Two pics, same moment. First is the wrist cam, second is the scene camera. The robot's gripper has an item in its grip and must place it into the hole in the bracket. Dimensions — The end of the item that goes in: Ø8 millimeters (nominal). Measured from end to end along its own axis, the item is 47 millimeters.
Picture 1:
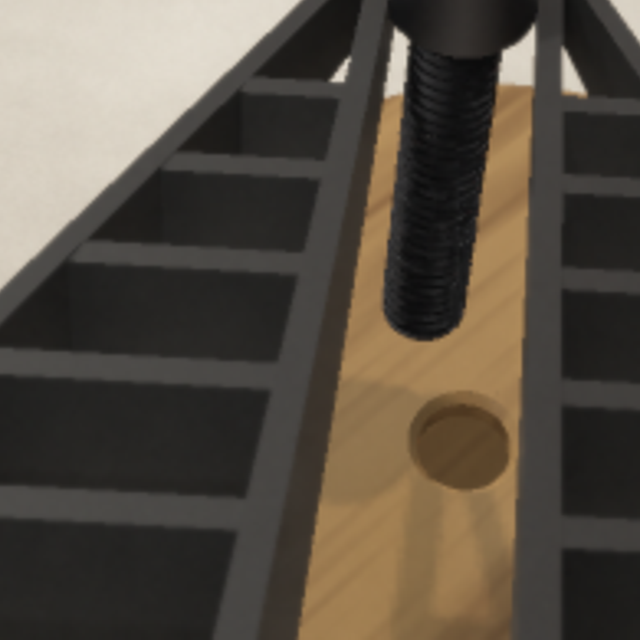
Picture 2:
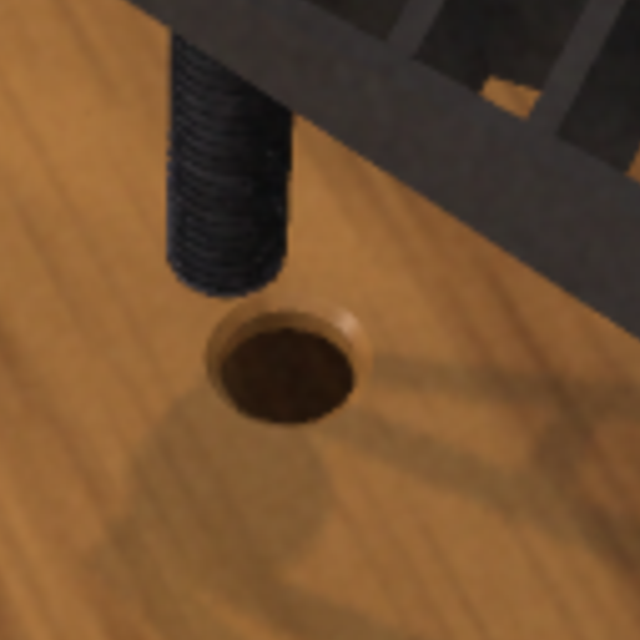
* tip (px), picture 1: [423, 307]
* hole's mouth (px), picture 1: [464, 441]
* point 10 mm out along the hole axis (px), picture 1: [474, 381]
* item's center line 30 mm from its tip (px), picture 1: [450, 85]
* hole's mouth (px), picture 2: [288, 358]
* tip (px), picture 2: [226, 252]
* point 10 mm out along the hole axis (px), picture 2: [293, 269]
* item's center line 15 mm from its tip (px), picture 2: [231, 105]
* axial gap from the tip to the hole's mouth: 17.2 mm
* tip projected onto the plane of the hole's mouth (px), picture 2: [220, 408]
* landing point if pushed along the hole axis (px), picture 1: [409, 414]

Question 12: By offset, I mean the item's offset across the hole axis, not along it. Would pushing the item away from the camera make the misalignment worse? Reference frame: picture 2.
No

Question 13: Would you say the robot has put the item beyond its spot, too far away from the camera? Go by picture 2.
No

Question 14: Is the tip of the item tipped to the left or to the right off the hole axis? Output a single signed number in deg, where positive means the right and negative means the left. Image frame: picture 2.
0
